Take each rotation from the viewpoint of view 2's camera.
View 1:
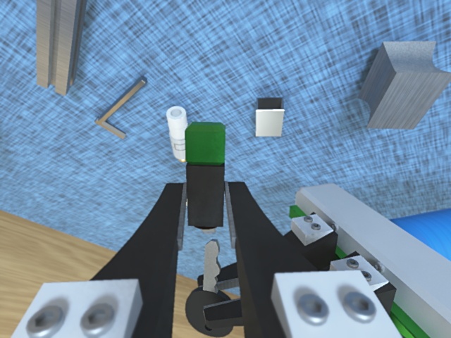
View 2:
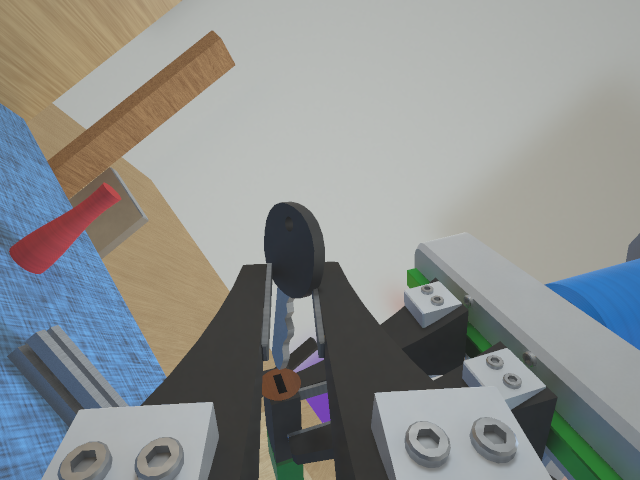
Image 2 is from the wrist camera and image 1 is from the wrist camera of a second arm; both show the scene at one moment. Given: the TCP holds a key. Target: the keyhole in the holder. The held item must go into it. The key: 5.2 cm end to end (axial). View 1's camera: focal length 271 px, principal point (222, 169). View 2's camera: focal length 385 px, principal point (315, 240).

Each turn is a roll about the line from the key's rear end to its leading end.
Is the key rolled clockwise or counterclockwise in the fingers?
counterclockwise
